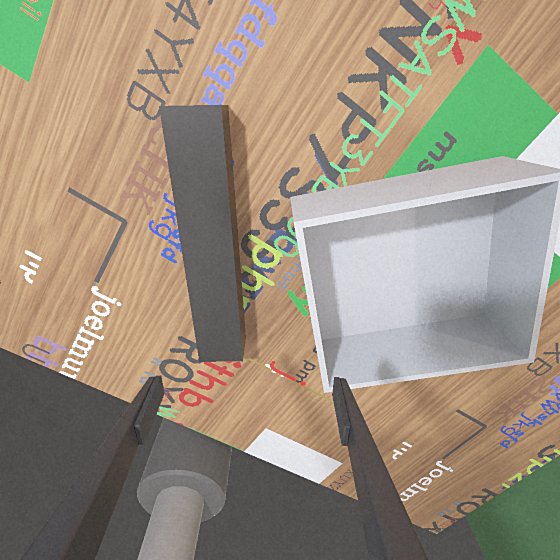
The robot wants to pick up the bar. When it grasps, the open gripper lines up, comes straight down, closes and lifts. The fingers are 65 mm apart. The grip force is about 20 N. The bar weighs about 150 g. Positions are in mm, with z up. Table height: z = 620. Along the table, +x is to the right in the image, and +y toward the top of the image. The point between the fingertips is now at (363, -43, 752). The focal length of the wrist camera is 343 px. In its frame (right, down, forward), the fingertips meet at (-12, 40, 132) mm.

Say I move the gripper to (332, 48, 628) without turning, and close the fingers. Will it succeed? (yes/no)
yes

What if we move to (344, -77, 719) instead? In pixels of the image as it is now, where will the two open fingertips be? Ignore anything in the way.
(154, 386) and (281, 387)

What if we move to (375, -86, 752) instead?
(205, 457) and (352, 458)
